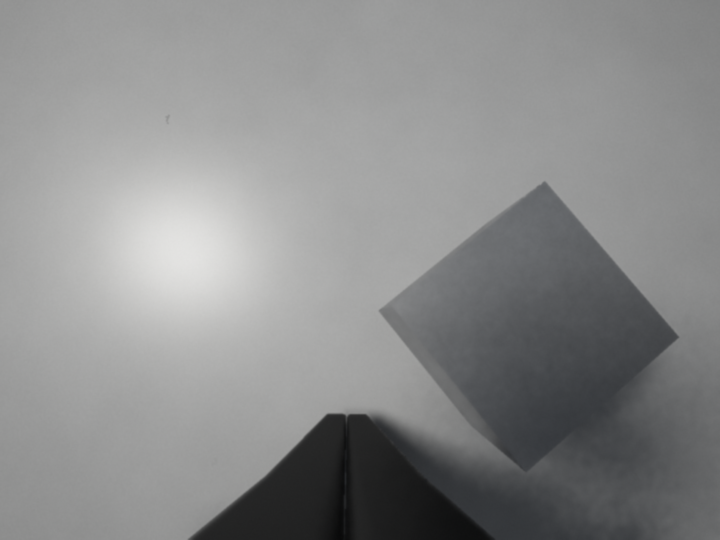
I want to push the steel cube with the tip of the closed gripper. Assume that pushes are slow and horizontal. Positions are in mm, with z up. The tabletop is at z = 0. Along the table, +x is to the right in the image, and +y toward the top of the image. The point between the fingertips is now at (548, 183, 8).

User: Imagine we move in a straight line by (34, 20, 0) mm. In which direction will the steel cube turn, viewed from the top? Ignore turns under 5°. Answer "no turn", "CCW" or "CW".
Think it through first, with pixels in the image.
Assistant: The push goes from (346, 438) to (466, 366).
In the image, it goes mostly right.
The center of mass is at (501, 321). Projected to the push's height, it's at (486, 321).
The push's line passes below the center of mass.
Pushing right, below the center of mass, turns it counterclockwise.
Answer: CCW

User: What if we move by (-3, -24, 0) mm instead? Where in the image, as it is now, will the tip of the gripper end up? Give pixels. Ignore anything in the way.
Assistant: (334, 528)
